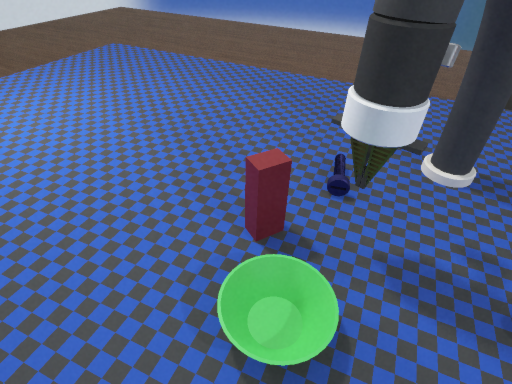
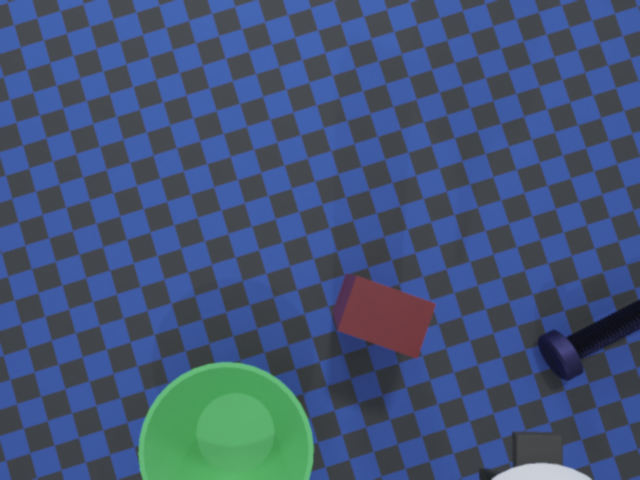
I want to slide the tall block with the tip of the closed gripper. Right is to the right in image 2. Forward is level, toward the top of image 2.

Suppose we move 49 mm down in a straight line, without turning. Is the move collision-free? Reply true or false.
true
